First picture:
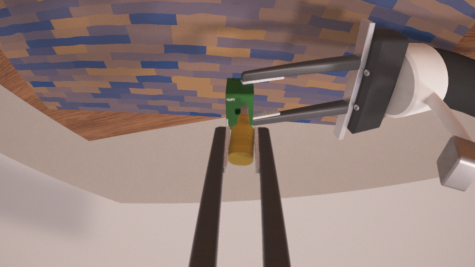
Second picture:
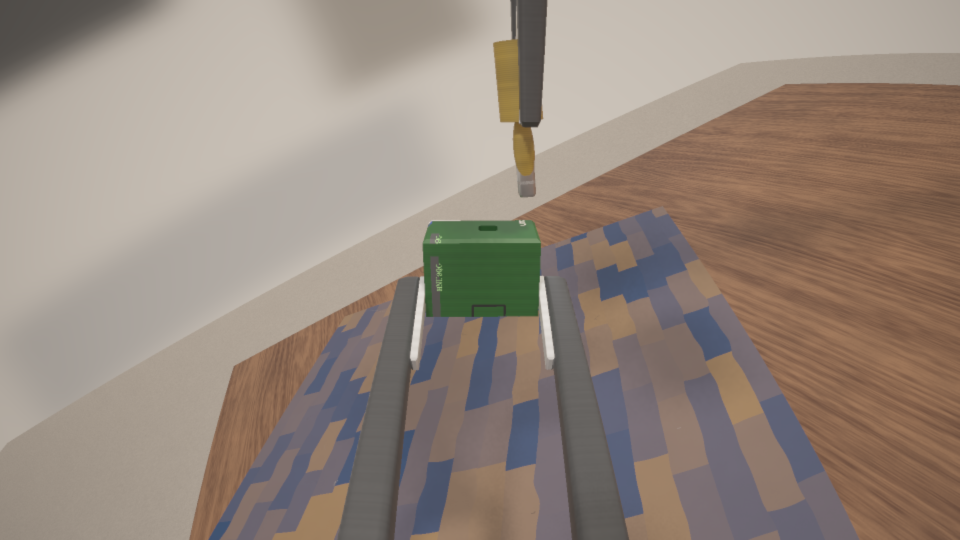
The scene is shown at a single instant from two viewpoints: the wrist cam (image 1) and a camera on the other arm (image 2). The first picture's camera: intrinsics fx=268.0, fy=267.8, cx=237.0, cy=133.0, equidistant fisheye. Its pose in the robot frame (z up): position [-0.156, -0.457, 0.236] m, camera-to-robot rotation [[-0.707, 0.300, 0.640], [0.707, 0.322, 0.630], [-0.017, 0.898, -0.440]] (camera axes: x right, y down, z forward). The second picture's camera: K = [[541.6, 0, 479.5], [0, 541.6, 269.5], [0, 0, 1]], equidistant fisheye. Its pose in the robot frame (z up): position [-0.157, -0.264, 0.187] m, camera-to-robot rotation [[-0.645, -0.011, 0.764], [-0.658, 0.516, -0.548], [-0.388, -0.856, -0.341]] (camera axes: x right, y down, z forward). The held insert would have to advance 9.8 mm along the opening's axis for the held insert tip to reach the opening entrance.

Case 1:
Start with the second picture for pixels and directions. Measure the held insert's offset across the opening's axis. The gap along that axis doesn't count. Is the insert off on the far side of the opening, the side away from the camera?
No
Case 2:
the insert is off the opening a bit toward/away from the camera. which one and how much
toward, 3.3 mm
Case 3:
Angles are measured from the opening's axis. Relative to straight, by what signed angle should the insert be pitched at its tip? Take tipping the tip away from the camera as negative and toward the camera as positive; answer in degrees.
-3°
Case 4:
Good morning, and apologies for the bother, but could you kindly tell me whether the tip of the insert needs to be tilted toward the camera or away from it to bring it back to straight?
Away
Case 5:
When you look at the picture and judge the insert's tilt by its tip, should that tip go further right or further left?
The tip should go further left.
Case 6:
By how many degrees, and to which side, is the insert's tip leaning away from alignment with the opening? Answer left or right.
5 degrees, right
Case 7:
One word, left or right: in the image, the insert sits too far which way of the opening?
right
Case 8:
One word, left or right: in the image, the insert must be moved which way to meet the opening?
left
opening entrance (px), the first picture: [238, 111]
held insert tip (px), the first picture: [244, 108]
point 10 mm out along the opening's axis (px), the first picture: [238, 121]
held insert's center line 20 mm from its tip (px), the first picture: [242, 131]
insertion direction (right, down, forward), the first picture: [0.02, -0.66, 0.75]
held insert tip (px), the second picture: [527, 195]
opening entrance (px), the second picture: [488, 228]
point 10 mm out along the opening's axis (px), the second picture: [488, 191]
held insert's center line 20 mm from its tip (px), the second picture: [521, 117]
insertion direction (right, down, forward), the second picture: [0.01, 0.93, 0.37]
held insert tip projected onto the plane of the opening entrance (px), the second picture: [526, 232]
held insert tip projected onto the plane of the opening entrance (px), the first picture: [244, 99]
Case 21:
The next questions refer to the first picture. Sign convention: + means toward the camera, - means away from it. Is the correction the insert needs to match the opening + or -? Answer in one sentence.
The correction is -.
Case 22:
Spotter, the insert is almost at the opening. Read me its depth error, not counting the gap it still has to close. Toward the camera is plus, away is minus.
+10.0 mm
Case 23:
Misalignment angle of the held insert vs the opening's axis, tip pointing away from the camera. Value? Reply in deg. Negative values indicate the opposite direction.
-5
